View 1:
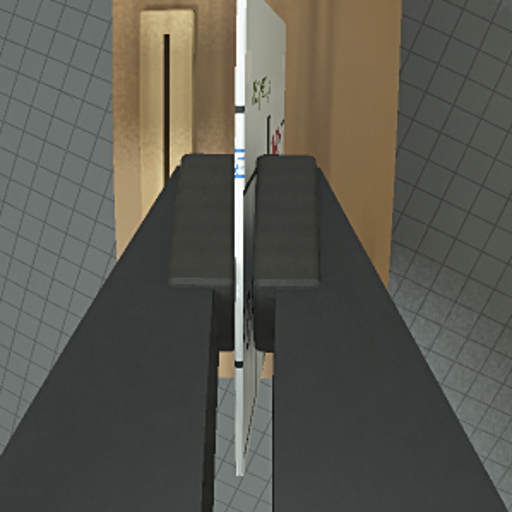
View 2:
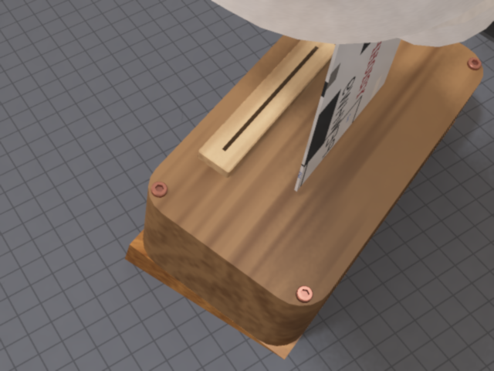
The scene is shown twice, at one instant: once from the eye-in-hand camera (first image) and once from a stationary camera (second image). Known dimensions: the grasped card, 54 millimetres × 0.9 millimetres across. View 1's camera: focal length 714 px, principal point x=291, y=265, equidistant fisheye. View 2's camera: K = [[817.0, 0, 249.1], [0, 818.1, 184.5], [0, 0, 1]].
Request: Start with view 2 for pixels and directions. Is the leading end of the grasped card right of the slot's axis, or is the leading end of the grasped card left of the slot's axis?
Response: Right
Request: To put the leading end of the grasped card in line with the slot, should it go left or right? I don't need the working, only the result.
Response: Left
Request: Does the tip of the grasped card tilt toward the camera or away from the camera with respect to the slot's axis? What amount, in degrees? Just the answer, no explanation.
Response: Toward, 0.9°
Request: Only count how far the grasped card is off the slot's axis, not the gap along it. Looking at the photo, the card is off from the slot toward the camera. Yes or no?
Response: Yes
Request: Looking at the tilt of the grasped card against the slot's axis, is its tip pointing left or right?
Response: Right
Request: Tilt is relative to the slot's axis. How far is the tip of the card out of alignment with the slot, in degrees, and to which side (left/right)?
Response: 3.7 degrees, right
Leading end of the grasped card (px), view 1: x=281, y=147
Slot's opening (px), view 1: x=166, y=157
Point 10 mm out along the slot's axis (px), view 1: x=159, y=163
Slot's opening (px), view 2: x=272, y=96
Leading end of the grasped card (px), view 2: x=341, y=134
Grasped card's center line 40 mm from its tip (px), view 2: x=369, y=52
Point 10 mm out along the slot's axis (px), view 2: x=278, y=77
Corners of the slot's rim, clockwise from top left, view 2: x=314, y=47, x=317, y=49, x=227, y=149, x=223, y=146
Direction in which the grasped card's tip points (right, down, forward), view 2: [-0.10, 0.52, 0.85]
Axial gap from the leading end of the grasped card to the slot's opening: 0.2 mm
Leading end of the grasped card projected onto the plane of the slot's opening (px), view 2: x=341, y=134
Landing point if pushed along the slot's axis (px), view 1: x=281, y=147
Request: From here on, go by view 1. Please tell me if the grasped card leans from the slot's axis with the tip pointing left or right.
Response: Right
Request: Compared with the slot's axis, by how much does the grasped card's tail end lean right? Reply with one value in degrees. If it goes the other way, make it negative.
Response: -3.8
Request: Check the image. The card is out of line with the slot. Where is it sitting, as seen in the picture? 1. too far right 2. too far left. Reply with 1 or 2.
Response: 1
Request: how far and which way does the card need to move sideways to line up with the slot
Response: 25.4 mm left
